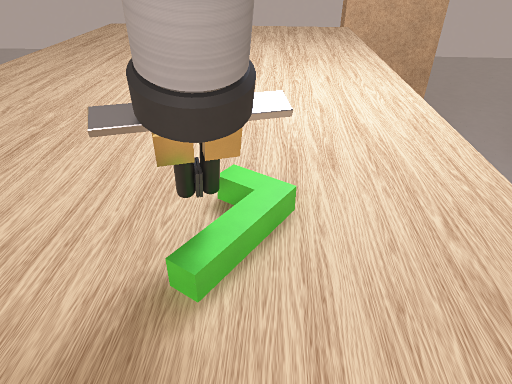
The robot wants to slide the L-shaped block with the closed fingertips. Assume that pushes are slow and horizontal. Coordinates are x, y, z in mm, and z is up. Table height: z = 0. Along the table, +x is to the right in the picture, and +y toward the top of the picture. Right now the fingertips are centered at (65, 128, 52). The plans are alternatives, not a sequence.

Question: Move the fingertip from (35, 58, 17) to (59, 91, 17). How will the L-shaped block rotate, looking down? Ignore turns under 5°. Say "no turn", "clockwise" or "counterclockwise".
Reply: no turn

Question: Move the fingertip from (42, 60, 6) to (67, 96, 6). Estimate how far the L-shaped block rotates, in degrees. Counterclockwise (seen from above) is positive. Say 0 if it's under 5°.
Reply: 0

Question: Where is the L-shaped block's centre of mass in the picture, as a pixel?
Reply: (241, 218)

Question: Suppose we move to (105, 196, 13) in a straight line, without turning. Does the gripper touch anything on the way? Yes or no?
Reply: Yes

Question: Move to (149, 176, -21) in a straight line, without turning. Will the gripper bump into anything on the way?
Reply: Yes

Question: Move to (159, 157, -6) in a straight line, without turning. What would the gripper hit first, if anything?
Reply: The L-shaped block
